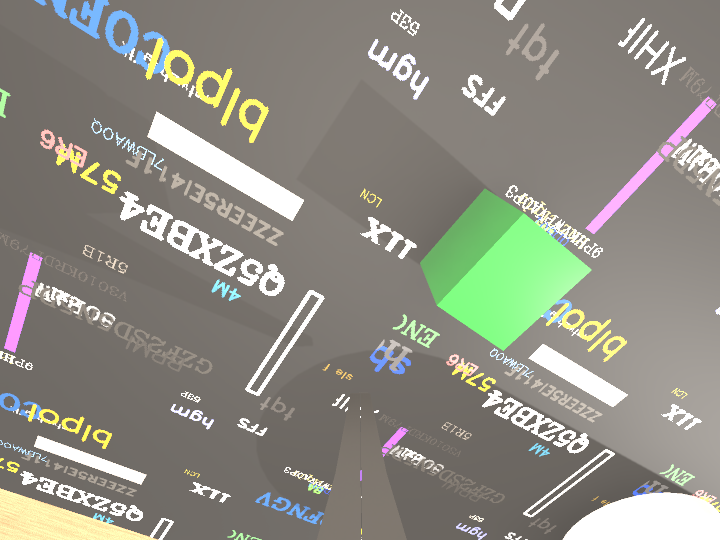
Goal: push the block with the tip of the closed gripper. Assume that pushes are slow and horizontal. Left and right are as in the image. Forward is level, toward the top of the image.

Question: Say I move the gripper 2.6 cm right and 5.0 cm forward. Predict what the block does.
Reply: It slides, and turns clockwise by about 15° (seen from above).

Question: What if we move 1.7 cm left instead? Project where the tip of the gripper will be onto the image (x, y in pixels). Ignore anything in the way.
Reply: [314, 396]

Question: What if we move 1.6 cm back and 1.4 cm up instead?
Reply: [360, 458]

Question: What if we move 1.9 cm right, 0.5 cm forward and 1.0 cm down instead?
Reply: [407, 368]

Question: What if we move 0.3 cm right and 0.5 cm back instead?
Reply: [368, 406]

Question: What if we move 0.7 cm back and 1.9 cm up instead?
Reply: [360, 454]

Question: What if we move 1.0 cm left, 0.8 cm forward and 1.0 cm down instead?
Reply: [333, 363]

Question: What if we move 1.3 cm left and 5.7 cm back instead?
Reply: [330, 495]
